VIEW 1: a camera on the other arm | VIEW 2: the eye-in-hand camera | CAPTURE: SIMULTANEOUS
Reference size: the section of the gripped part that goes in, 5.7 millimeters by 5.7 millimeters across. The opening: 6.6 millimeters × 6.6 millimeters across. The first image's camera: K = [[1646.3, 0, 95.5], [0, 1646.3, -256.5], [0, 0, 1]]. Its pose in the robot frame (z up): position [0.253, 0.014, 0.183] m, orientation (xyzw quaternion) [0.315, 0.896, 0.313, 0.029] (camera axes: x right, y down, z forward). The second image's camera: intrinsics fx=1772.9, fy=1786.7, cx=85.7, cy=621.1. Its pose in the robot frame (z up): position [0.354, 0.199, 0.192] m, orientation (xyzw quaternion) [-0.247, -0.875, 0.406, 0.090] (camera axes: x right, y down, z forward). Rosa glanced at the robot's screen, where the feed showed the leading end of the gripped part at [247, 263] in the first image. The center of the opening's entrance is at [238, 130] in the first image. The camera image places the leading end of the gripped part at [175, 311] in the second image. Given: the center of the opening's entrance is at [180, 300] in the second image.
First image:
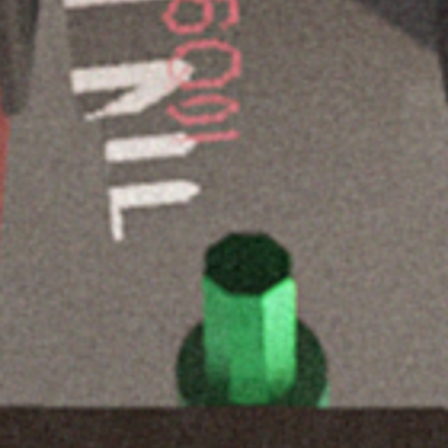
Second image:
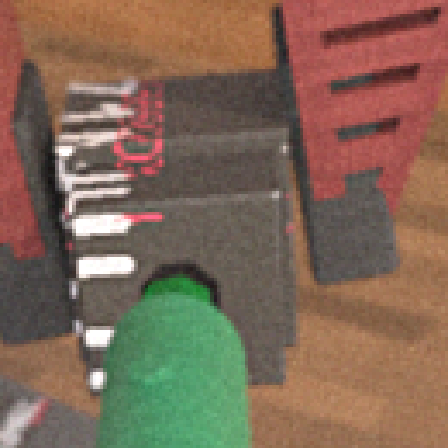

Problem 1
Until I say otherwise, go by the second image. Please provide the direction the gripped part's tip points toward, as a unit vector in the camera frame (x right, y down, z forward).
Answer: [0.05, -0.55, 0.84]
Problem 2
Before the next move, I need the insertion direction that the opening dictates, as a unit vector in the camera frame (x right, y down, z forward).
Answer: [0.05, -0.55, 0.84]
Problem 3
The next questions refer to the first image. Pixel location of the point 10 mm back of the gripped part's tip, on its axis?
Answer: [251, 371]
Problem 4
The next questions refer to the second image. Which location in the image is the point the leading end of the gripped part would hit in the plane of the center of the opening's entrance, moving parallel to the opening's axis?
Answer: [176, 268]
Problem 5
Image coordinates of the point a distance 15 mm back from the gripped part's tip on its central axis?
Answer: [174, 397]
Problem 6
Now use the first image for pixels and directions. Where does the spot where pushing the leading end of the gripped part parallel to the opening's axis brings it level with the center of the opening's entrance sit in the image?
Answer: [243, 160]
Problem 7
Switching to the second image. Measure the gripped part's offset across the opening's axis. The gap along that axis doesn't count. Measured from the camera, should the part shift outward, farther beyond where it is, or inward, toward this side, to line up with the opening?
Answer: Outward
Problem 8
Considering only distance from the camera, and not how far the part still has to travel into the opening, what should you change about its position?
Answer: Move it farther from the camera
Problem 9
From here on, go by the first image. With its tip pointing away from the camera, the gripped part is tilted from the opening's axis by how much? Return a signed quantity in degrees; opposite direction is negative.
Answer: 0
